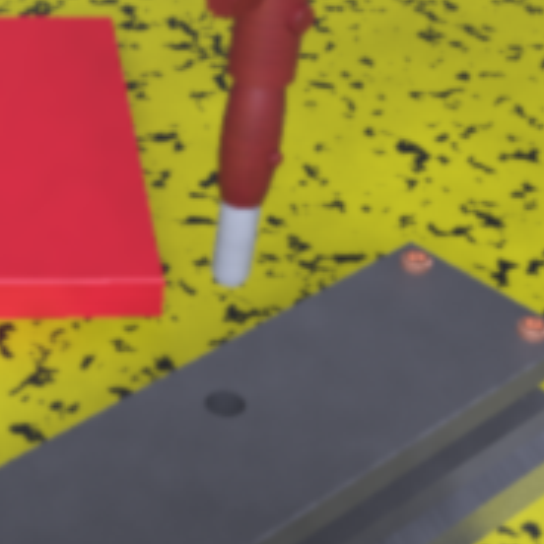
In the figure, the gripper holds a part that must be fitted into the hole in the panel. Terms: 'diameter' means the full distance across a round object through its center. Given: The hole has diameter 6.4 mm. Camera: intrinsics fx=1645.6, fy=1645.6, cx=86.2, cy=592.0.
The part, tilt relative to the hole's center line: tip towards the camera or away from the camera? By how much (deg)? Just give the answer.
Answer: 0 deg
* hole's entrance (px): (225, 403)
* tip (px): (229, 277)
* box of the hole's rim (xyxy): [204, 390, 245, 416]
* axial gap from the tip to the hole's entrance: 22 mm
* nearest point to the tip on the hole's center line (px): (240, 281)
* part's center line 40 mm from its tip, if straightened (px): (261, 12)
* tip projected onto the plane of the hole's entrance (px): (214, 399)
